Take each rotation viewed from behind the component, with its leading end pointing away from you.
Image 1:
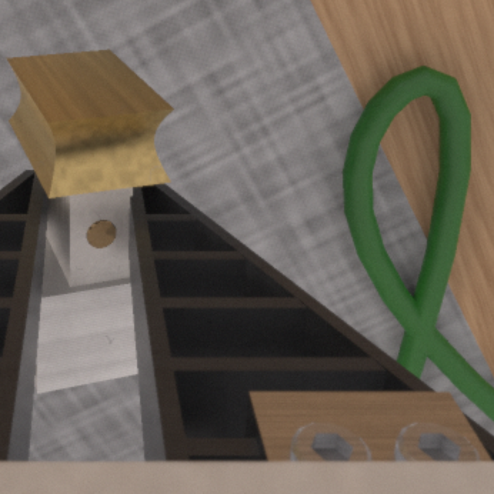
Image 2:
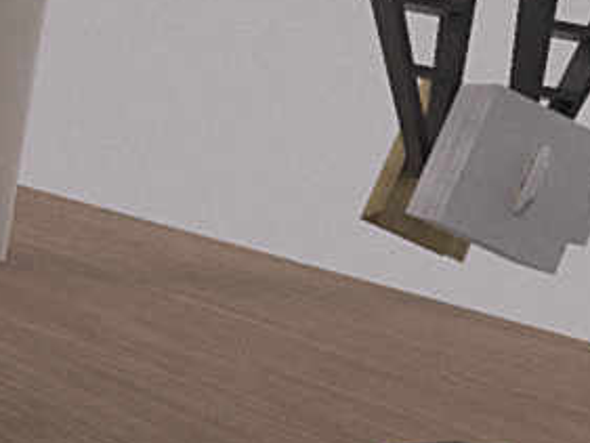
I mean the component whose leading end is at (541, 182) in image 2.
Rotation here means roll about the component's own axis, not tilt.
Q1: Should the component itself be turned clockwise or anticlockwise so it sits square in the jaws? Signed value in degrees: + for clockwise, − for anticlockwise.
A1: 16

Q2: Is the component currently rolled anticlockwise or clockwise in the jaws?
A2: anticlockwise

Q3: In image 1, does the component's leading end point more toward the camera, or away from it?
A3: away
